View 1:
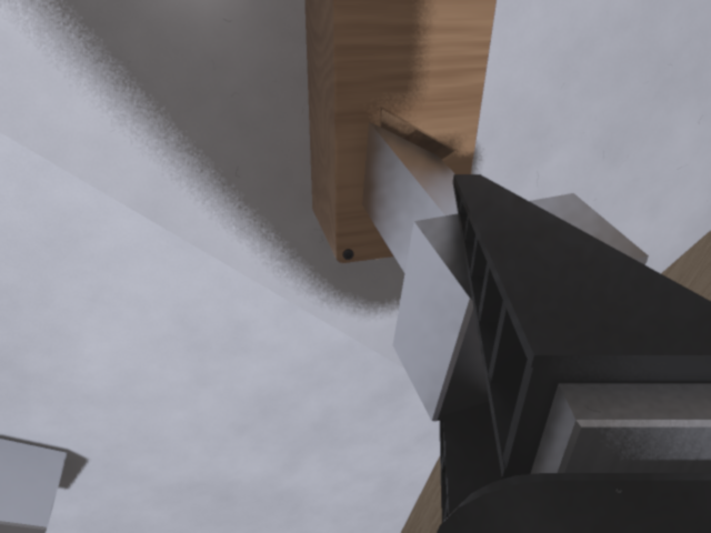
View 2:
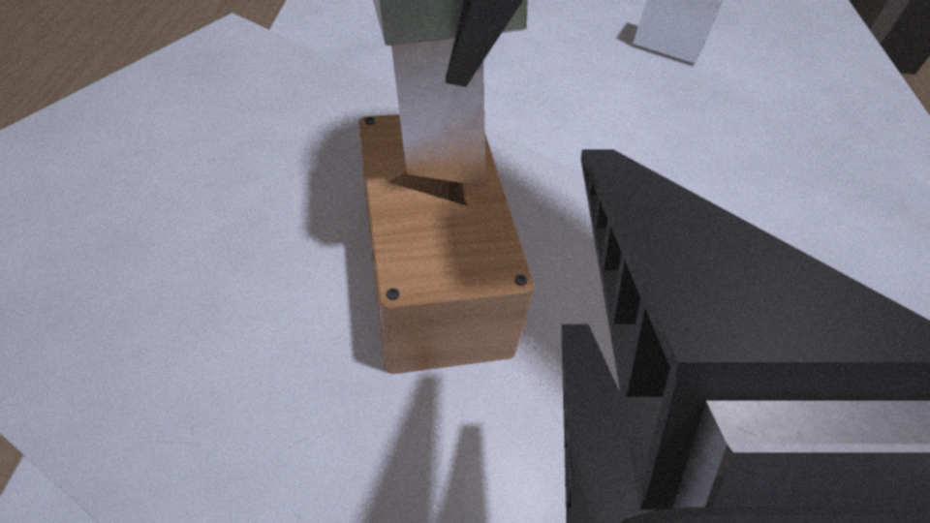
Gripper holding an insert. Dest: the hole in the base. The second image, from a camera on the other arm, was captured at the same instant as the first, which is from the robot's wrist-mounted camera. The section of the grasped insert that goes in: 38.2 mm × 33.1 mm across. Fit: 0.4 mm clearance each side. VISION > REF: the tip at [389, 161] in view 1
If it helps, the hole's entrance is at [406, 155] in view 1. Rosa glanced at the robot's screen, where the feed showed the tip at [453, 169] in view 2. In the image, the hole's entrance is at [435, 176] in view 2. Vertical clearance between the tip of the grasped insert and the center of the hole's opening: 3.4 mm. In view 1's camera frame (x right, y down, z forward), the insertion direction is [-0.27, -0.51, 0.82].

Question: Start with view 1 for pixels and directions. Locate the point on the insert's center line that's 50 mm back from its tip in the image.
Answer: [445, 233]
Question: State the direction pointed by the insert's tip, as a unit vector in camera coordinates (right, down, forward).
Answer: [-0.34, -0.65, 0.68]
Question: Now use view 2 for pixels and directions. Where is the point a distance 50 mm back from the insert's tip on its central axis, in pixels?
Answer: [447, 66]
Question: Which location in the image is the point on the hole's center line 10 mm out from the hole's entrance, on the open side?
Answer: [436, 160]
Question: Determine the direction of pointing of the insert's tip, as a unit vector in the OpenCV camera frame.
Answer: [0.04, 0.75, 0.66]
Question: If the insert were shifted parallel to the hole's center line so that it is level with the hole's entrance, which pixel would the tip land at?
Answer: [453, 175]
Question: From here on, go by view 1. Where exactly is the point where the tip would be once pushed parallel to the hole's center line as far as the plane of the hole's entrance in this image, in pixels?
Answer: [386, 158]
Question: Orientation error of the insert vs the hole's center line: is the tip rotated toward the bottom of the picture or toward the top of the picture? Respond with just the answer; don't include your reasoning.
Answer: Up
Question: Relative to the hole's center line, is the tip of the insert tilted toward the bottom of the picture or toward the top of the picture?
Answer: Up
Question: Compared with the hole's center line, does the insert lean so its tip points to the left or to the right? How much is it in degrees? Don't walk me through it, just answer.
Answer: Left, 4°
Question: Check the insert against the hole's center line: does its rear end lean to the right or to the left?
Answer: Right
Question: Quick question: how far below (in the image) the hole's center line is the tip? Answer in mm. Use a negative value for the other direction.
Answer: 0
